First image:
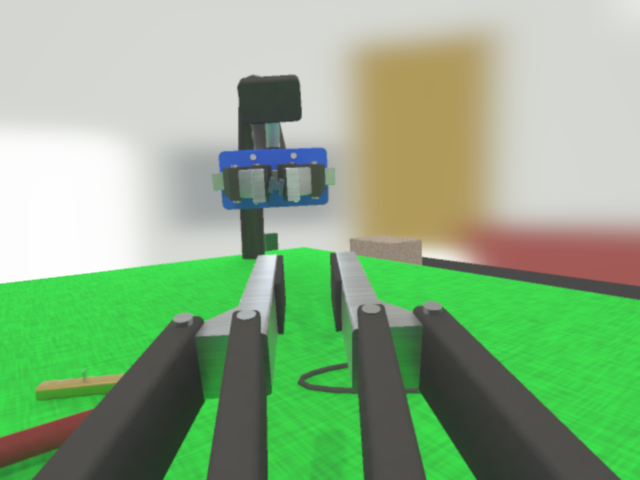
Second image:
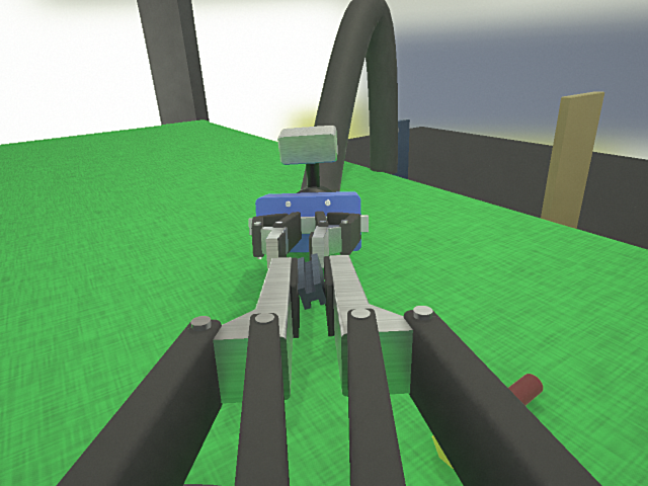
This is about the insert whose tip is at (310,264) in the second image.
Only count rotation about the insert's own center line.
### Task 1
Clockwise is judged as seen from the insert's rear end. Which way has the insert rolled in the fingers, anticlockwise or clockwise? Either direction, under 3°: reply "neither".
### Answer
anticlockwise
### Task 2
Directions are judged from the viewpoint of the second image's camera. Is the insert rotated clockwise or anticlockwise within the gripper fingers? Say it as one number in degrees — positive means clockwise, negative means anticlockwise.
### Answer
-14
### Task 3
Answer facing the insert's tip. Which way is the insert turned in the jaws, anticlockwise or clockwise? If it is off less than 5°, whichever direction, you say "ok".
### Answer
clockwise
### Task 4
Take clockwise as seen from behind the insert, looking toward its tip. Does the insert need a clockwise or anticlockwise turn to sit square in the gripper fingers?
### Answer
clockwise
